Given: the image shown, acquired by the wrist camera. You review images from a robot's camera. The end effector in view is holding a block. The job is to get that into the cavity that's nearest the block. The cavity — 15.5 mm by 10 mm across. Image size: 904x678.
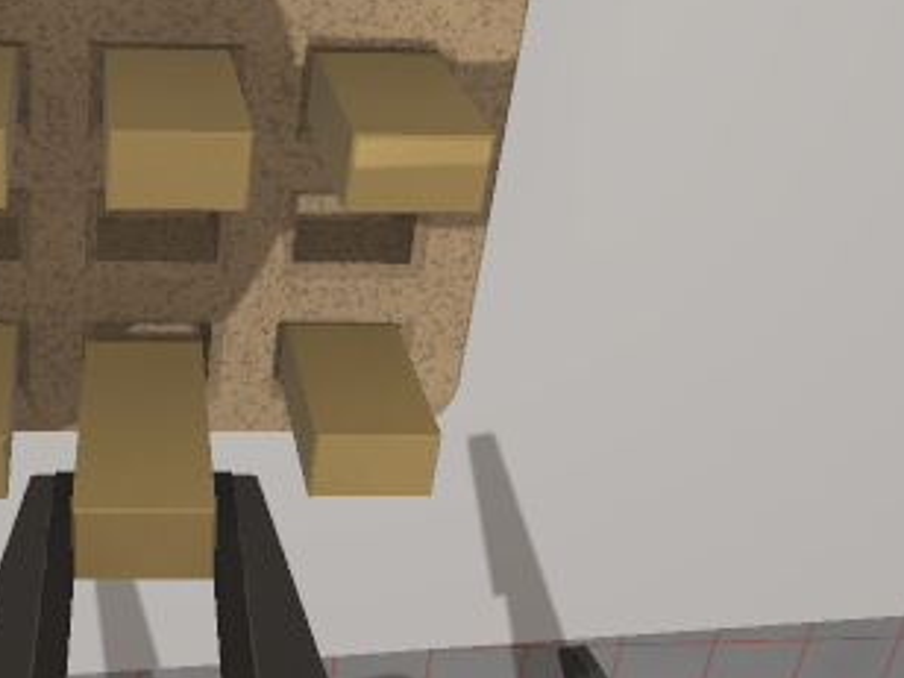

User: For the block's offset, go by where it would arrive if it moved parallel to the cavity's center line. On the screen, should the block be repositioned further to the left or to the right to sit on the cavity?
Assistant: It should be repositioned further to the right.
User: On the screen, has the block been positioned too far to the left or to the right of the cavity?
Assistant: It has been positioned too far to the left.
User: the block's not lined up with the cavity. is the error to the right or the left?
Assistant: to the left
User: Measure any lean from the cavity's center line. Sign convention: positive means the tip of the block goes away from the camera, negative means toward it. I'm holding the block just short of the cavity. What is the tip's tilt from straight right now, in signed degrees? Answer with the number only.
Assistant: 4
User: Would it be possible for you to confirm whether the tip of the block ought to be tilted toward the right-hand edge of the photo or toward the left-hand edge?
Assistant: It ought to be tilted toward the left-hand edge.
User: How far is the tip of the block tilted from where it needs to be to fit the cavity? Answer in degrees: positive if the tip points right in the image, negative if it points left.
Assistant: +3°
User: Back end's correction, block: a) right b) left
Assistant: a
